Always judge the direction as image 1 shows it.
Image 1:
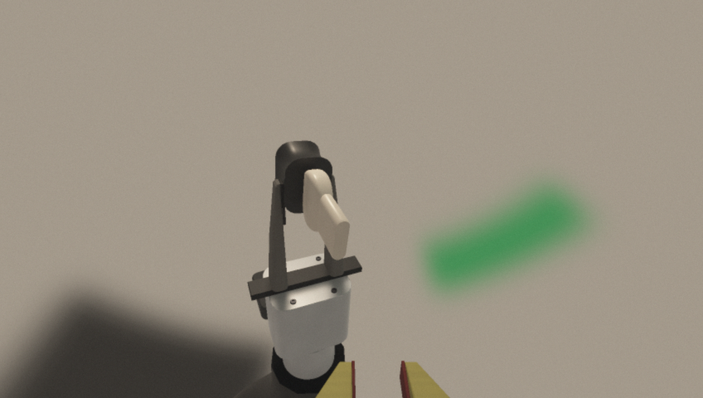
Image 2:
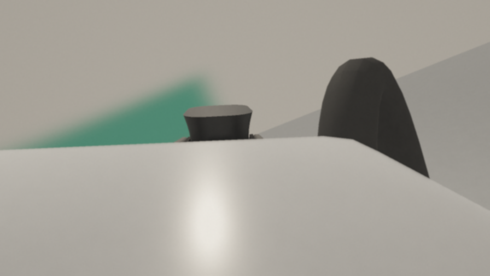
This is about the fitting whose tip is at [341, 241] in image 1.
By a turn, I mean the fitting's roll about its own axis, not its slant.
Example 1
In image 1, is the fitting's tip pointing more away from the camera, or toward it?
Toward

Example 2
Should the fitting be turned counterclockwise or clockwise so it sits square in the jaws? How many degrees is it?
Counterclockwise, 4°

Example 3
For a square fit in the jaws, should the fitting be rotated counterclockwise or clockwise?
Counterclockwise
